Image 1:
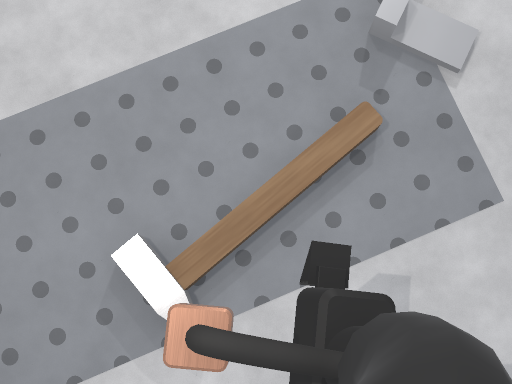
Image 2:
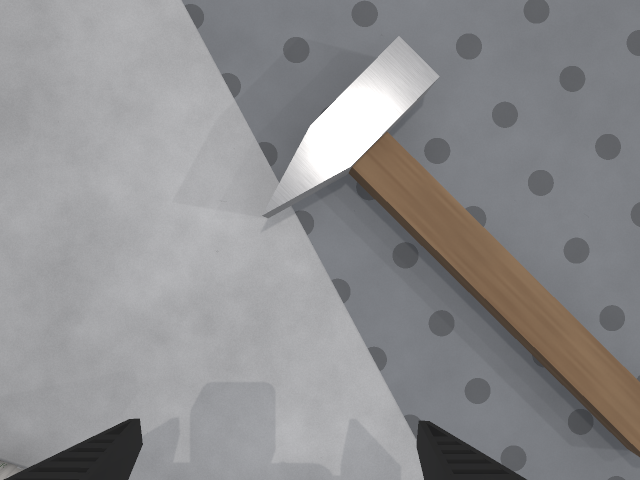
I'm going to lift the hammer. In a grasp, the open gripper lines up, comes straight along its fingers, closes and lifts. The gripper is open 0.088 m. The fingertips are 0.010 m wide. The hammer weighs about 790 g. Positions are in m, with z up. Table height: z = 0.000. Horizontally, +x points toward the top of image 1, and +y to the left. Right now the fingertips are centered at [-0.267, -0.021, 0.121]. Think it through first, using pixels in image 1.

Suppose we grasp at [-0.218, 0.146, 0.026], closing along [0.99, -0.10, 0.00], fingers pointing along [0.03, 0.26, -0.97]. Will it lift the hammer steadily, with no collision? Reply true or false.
Open fingertips: [101, 329] and [115, 232]
Their height above the table: 0.026 m
Way in: clear.
The fingers overlap it by 0.006 m from their tips.
They meet a corner or a slope.
That's too steep for friction to hold.
Answer: false
